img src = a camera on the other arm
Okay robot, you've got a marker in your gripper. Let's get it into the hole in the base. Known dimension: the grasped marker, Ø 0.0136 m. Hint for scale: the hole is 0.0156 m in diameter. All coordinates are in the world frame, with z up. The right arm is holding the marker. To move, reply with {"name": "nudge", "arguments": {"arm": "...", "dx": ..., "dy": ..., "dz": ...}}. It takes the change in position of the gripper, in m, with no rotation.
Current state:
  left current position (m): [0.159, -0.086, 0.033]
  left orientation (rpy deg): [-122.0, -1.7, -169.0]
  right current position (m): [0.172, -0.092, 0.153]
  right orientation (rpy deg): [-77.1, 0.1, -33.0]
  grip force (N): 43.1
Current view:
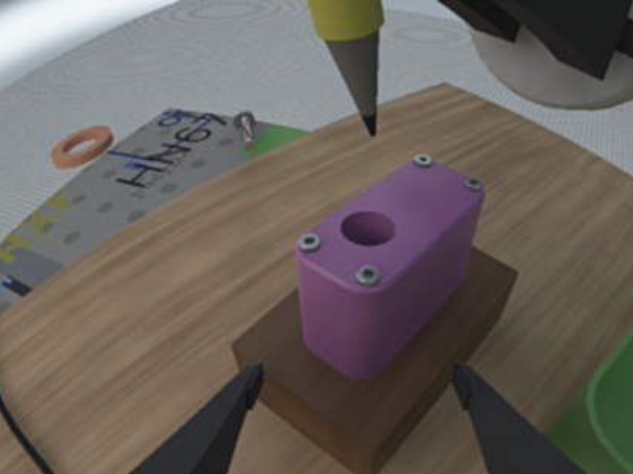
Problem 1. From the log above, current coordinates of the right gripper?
[0.172, -0.092, 0.153]
